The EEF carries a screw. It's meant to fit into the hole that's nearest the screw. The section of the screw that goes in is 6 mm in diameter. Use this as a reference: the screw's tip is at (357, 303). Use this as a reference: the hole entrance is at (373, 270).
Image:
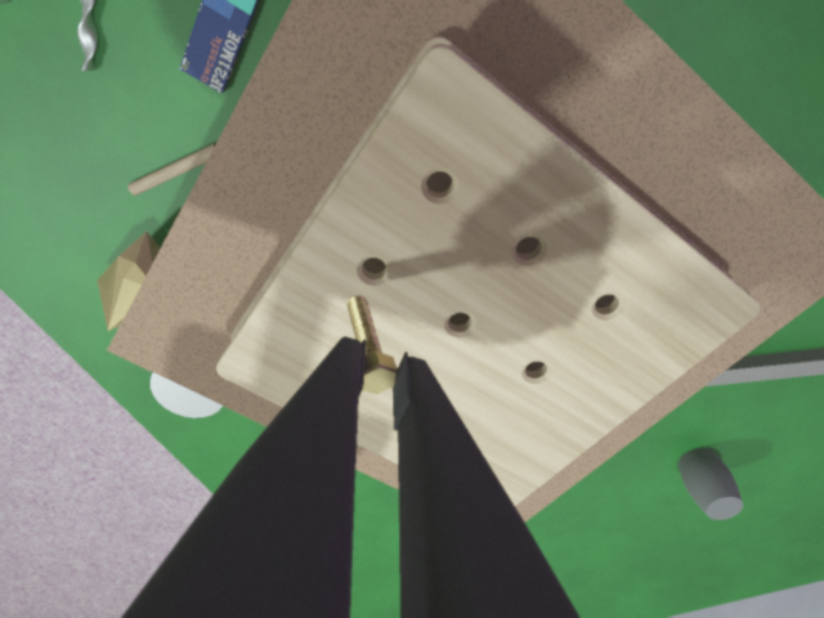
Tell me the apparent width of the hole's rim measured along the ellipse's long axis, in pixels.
25

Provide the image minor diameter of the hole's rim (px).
22

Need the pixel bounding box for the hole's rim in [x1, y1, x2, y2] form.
[361, 259, 386, 281]

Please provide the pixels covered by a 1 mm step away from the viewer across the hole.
3.0

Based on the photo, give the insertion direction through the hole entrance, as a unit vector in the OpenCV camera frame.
[0.00, -0.54, 0.84]

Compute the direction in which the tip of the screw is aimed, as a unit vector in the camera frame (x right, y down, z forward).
[-0.24, -0.64, 0.73]

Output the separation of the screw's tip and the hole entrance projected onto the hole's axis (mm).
10.5

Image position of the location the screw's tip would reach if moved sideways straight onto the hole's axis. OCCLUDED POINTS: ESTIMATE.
(371, 288)

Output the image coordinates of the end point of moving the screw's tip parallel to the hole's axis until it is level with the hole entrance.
(360, 284)

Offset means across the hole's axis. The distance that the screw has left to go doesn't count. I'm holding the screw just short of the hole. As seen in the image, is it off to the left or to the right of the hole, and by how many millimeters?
To the left, 3.5 mm

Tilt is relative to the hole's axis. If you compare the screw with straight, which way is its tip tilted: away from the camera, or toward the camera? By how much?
Toward the camera, 6.2 degrees

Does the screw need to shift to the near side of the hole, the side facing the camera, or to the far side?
near

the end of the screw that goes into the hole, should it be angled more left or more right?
right

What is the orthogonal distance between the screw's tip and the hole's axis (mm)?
6.3
